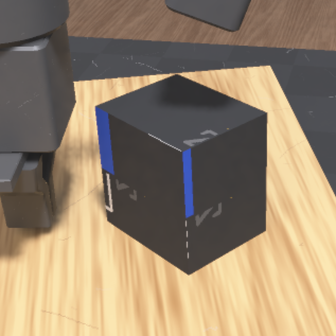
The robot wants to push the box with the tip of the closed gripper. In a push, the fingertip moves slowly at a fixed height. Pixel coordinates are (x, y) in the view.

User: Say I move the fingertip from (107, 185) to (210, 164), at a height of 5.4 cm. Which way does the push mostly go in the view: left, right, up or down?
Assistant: right

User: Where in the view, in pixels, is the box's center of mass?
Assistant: (182, 170)

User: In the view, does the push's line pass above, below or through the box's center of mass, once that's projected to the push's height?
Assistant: Below it

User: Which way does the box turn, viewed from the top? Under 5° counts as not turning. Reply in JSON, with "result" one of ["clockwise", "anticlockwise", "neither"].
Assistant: {"result": "anticlockwise"}
